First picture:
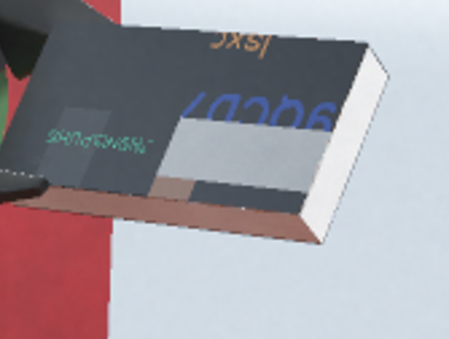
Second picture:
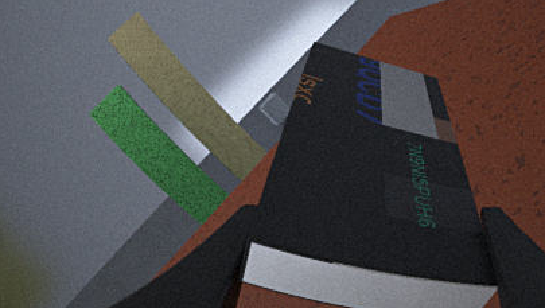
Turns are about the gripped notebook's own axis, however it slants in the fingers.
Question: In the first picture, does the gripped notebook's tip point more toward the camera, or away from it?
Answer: toward

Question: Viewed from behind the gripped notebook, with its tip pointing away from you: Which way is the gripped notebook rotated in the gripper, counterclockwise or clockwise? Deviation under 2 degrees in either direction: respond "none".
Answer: clockwise
